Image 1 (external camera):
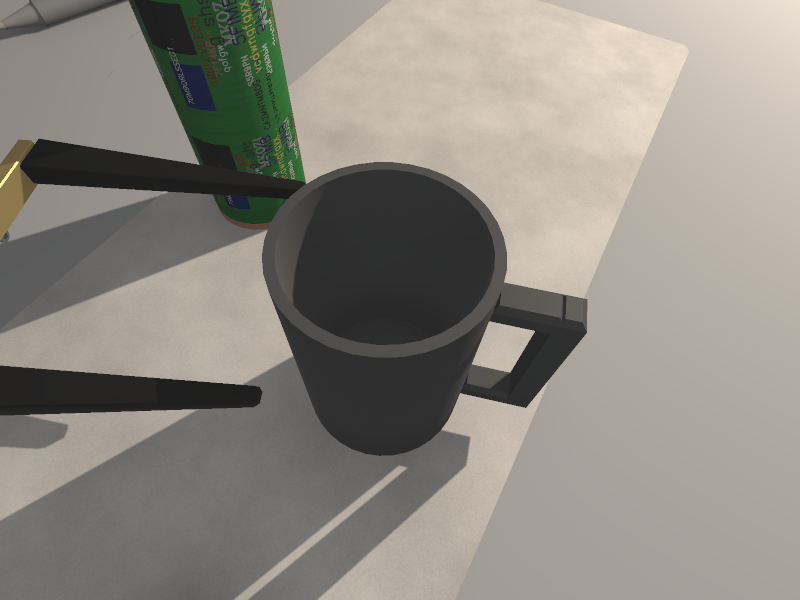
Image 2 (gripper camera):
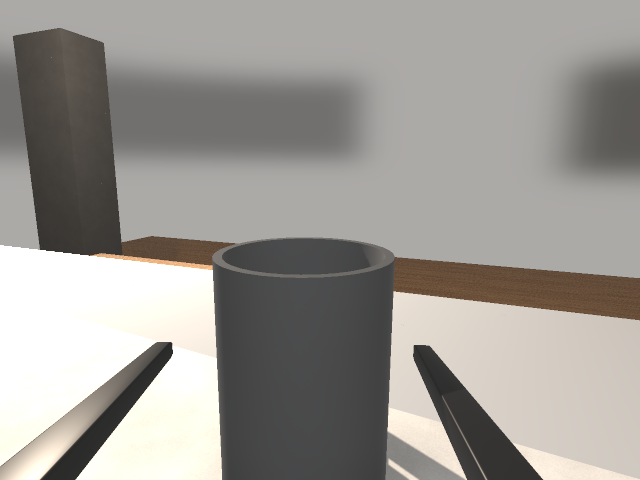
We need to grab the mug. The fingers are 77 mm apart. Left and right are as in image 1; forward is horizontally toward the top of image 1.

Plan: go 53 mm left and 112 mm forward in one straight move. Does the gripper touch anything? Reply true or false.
true
